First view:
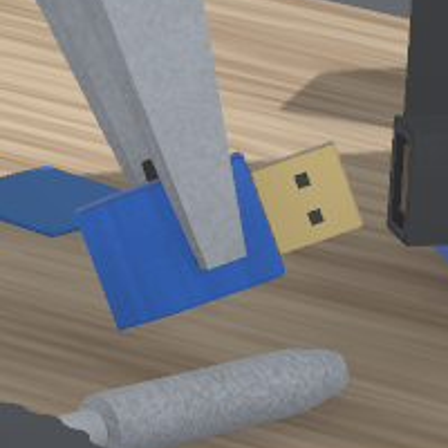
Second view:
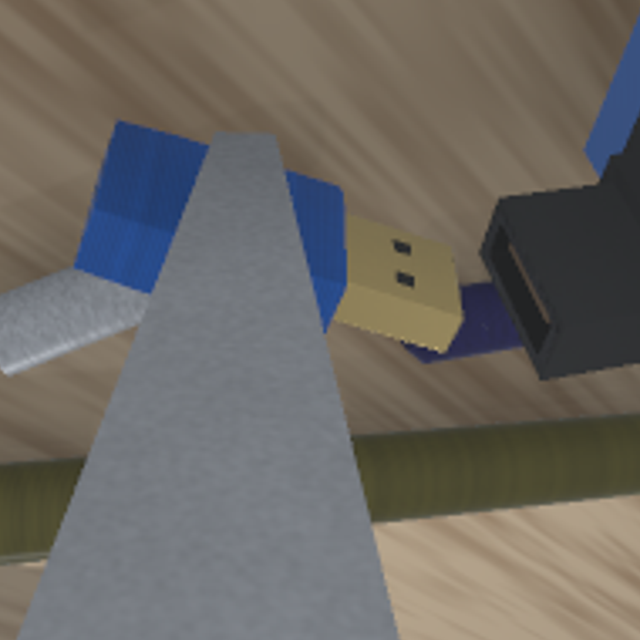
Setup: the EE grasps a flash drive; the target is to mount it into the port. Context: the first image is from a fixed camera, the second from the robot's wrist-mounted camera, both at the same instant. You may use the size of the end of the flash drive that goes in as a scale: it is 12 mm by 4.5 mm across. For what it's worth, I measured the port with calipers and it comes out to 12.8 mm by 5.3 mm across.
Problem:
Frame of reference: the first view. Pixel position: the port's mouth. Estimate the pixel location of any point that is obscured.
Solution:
(400, 180)
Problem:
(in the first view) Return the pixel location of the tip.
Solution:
(348, 183)
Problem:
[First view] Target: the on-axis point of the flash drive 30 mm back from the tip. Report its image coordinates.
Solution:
(136, 256)
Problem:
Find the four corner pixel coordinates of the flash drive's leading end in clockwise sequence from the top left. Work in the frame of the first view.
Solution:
(332, 139), (334, 143), (364, 226), (362, 222)
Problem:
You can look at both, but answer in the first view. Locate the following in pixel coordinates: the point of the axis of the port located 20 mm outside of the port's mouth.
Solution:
(258, 185)
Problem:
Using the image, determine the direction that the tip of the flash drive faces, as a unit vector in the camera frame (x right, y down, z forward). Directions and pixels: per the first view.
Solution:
[0.93, -0.34, 0.15]
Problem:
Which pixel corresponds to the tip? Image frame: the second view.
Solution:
(449, 298)
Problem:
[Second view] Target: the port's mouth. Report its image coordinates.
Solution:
(519, 287)
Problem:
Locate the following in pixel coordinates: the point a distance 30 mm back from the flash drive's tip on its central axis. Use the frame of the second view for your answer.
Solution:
(152, 207)
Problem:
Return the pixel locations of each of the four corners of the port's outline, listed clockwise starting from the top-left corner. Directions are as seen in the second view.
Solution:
(501, 221), (552, 323), (538, 356), (488, 254)
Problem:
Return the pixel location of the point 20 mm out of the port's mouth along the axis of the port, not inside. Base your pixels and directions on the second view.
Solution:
(326, 317)
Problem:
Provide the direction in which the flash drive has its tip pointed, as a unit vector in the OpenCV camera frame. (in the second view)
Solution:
[0.94, 0.30, 0.15]
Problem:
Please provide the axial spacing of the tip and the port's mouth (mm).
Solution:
7.4 mm
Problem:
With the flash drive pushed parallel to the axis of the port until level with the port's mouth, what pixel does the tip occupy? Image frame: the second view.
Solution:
(519, 287)
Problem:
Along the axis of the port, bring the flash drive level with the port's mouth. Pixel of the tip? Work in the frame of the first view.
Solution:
(400, 181)
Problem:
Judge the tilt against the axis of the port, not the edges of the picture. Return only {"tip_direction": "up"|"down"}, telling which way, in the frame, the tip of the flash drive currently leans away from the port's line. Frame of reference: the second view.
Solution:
{"tip_direction": "down"}
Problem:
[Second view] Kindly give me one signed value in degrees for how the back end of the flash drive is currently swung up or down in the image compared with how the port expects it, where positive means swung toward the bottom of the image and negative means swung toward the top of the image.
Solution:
-25°
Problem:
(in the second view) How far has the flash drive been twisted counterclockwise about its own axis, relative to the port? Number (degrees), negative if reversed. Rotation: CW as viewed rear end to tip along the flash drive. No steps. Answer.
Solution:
14
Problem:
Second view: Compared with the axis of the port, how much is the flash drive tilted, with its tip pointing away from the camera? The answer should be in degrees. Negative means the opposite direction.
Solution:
-4
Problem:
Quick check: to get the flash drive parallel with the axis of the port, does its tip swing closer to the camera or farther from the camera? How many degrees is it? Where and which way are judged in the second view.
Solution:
Farther, 4°
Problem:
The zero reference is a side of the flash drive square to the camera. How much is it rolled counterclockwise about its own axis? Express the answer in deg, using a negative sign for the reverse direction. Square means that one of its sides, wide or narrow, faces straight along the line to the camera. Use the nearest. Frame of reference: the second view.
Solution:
-33
